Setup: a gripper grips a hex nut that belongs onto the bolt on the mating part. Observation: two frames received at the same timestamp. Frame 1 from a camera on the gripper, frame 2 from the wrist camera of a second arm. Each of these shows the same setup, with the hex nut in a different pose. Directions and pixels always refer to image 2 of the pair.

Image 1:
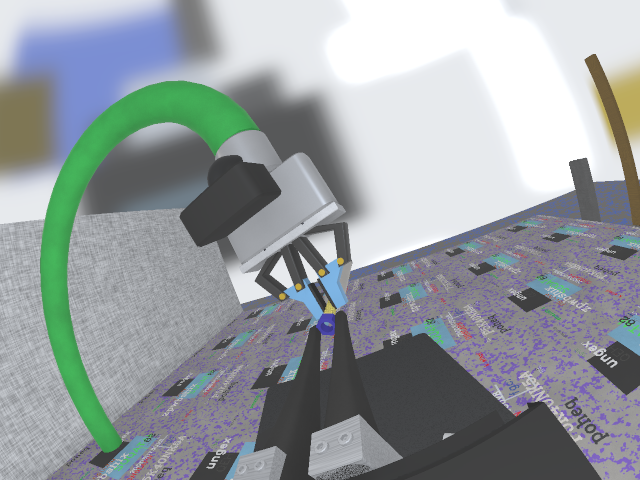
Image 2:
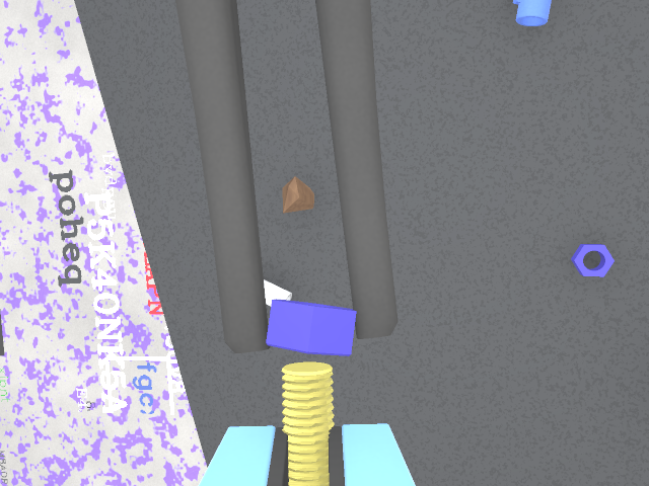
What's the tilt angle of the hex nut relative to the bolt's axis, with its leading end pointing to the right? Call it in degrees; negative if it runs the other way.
-9
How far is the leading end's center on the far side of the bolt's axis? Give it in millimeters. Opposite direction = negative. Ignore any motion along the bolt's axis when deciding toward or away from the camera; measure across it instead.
2.0
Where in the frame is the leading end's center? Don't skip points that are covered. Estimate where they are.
(308, 348)
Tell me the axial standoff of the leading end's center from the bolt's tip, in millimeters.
2.5

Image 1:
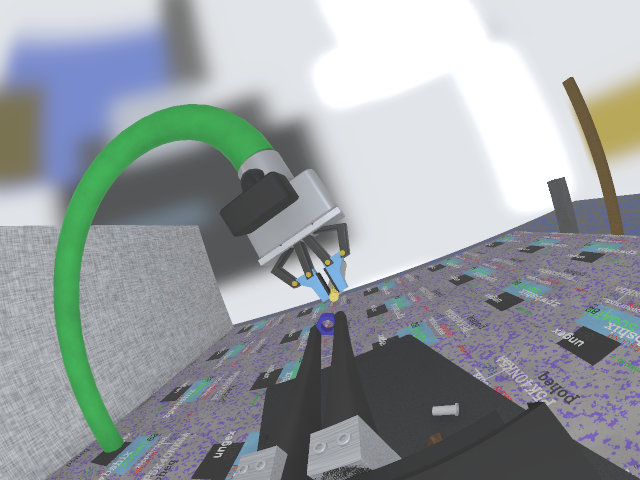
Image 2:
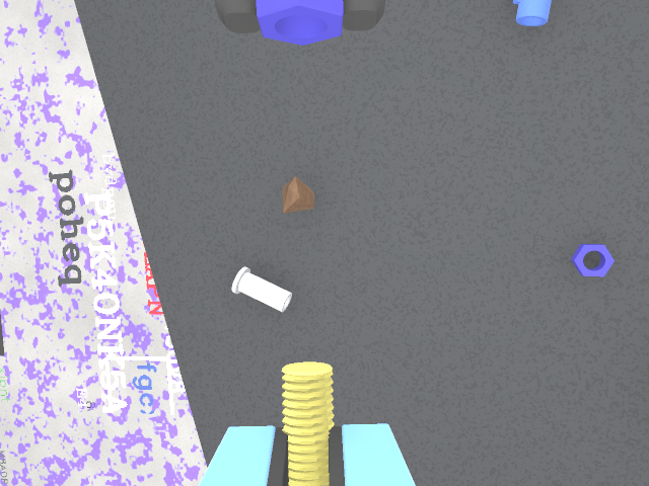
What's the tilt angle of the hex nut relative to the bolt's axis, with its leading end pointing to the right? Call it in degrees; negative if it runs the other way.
0
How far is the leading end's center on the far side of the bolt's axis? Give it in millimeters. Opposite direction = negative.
0.0
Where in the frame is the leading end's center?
(301, 27)
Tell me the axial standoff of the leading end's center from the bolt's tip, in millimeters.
52.4
